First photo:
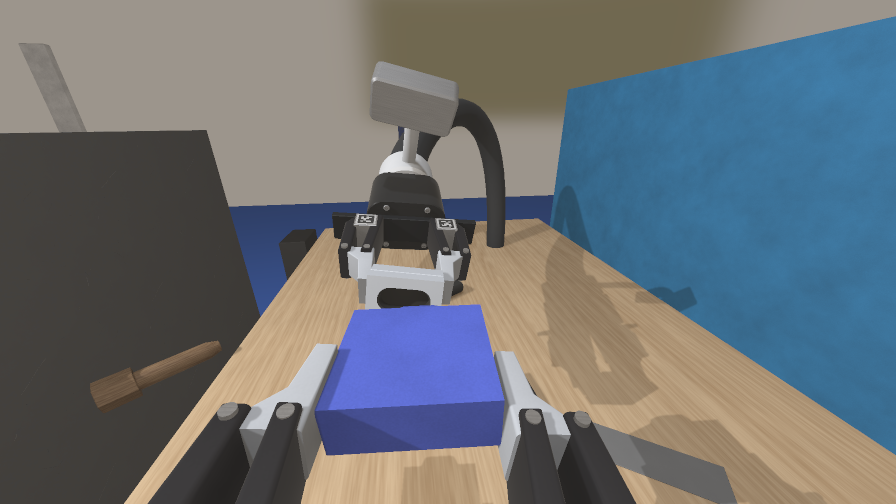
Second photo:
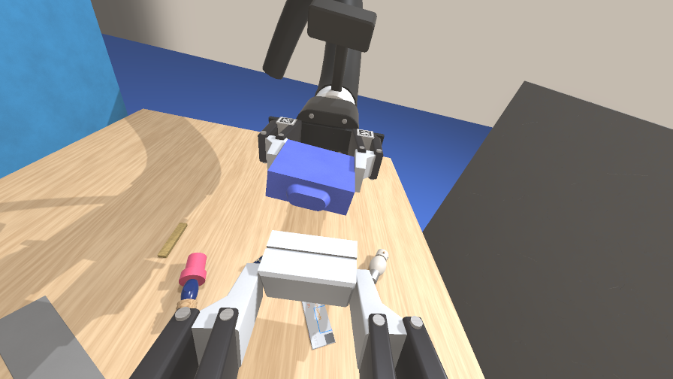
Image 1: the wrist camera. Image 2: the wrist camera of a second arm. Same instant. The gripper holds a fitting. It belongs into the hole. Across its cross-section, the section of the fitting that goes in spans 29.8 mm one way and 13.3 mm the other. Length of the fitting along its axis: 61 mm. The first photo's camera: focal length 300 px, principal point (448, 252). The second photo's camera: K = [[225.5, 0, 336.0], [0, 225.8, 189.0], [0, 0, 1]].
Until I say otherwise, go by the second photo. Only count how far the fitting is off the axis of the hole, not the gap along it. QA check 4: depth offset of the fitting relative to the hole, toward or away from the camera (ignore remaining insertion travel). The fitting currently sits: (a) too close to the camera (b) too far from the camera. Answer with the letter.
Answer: a
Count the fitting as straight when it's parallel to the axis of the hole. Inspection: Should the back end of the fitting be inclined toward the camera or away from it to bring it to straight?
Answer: The back end should be inclined 10° toward the camera.
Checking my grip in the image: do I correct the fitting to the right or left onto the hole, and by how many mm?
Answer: Right, 10.6 mm
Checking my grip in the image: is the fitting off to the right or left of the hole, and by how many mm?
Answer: Left, 10.6 mm
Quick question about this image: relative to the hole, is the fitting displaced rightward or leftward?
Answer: It's displaced leftward.
